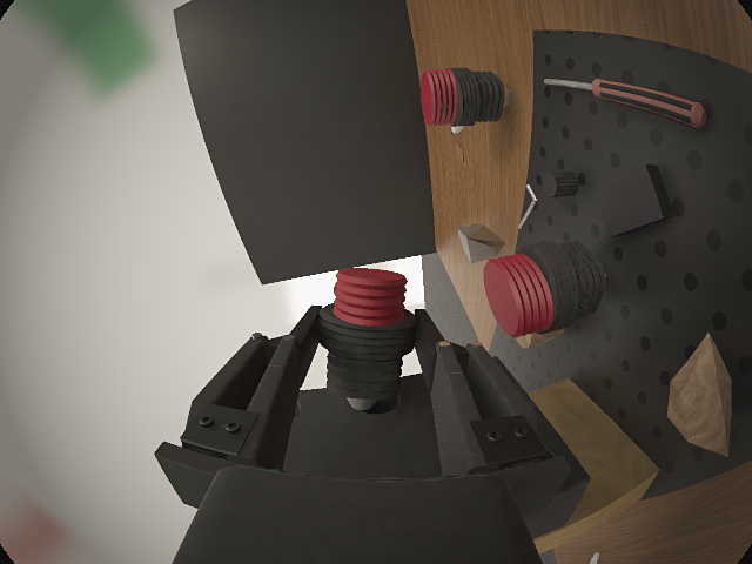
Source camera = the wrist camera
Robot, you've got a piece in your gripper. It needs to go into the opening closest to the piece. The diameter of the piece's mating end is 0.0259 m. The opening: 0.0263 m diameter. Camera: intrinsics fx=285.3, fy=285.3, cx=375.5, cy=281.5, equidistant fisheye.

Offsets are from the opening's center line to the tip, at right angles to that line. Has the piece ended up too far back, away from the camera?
No
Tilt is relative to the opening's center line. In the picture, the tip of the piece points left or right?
left
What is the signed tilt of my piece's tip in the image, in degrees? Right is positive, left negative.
-16°
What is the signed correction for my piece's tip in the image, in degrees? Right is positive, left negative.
16°
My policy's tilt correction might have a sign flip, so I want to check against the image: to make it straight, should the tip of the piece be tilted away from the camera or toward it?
The tip should be tilted away from the camera.
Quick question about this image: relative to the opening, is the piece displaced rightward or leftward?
It's displaced leftward.
